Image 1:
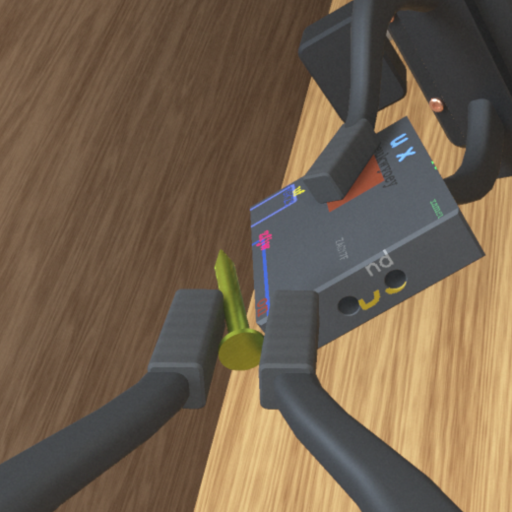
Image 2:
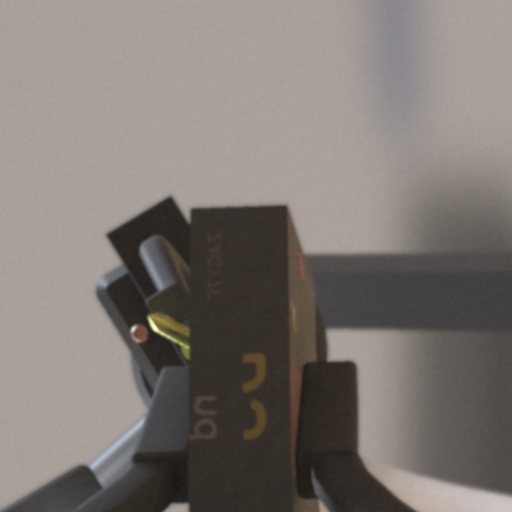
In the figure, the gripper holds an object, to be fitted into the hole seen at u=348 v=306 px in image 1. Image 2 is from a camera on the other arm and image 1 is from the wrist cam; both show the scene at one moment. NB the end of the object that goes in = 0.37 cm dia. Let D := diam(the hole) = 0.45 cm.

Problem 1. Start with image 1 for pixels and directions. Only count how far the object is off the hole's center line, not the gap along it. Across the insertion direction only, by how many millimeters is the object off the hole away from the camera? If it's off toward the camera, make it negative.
-17.5 mm
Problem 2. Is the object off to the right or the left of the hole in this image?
The left
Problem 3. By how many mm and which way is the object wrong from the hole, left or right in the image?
23.7 mm left
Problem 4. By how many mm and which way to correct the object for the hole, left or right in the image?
23.7 mm right
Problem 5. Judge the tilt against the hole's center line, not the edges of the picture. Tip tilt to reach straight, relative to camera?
6.1° away from the camera.
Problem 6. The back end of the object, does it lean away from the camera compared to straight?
Yes
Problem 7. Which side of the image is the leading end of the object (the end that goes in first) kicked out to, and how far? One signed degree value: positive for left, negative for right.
6.7°
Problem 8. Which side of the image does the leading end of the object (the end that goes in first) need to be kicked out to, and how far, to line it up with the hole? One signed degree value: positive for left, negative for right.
-6.7°
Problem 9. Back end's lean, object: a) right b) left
a
